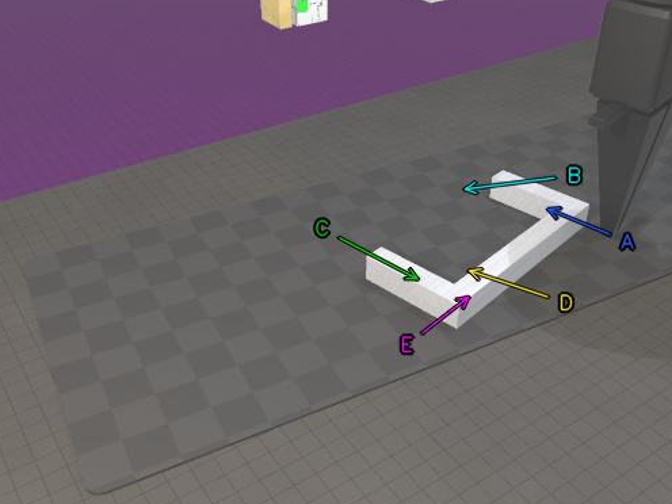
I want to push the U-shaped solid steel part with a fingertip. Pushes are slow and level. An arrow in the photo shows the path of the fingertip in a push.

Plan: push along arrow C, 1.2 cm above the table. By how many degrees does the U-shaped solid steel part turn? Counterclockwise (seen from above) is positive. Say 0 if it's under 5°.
16
